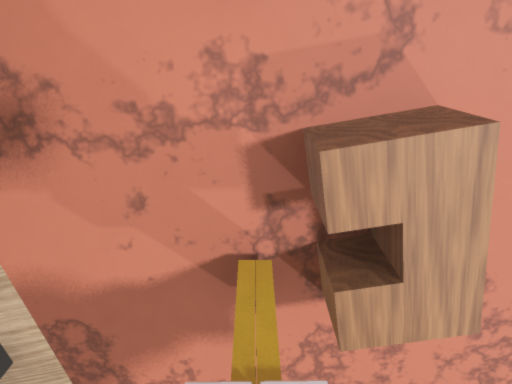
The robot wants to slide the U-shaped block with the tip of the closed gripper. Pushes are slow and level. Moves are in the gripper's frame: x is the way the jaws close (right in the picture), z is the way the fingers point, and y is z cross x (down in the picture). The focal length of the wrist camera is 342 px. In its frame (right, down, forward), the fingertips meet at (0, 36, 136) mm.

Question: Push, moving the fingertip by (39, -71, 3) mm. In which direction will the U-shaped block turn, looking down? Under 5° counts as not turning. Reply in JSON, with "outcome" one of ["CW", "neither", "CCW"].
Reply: {"outcome": "CW"}
